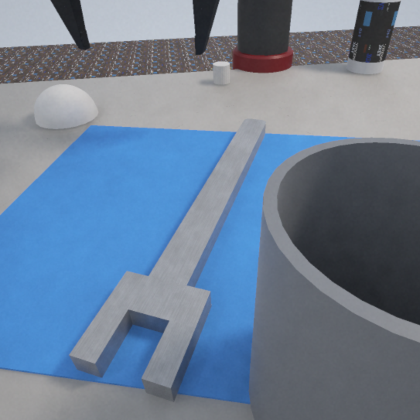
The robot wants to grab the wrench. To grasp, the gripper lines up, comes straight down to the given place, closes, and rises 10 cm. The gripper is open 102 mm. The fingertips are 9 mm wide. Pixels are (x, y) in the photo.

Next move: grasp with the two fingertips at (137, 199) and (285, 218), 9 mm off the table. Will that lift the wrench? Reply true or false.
true
